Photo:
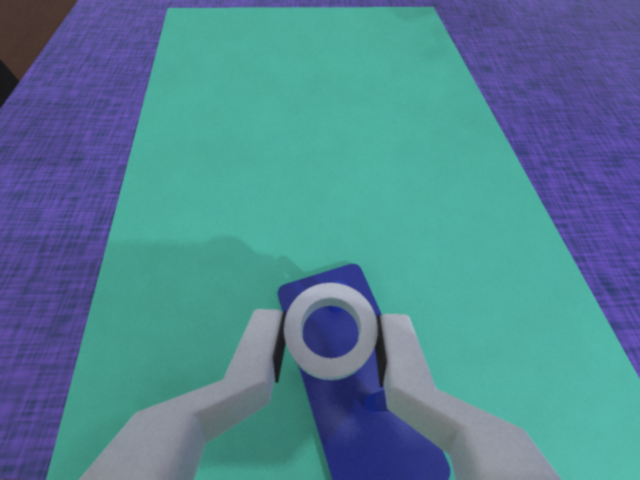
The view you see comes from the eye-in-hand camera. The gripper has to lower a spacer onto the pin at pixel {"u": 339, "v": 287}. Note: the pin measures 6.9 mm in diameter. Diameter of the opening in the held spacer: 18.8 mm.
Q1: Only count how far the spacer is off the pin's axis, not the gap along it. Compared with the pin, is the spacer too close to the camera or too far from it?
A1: Too close
